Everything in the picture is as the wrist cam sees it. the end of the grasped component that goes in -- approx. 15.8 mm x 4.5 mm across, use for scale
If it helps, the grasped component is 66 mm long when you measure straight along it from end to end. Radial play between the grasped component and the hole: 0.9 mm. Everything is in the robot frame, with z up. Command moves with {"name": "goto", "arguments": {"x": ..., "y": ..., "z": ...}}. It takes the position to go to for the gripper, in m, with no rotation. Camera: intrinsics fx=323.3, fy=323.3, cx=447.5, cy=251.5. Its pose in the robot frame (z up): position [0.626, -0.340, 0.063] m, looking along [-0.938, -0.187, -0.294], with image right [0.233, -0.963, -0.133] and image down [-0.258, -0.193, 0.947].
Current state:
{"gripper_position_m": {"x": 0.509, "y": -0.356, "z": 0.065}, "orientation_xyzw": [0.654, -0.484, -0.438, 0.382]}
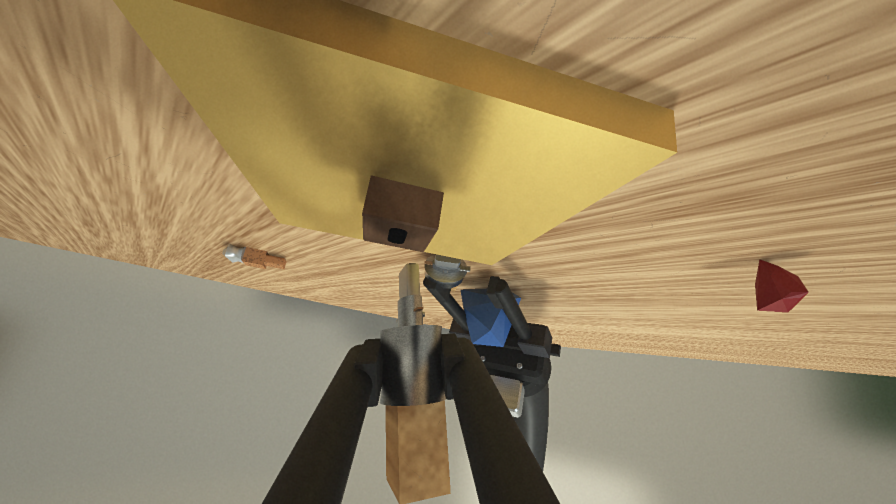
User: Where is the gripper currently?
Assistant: {"x": 0.509, "y": -0.356, "z": 0.065}
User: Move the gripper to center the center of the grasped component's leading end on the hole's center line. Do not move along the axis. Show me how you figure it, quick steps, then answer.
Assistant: Now at {"x": 0.509, "y": -0.356, "z": 0.065}
Move by {"x": 0.001, "y": 0.006, "z": 0.000}
x: 0.509 + 0.001 = 0.510
y: -0.356 + 0.006 = -0.350
z: 0.065 + 0.000 = 0.065
=> {"name": "goto", "arguments": {"x": 0.510, "y": -0.350, "z": 0.065}}
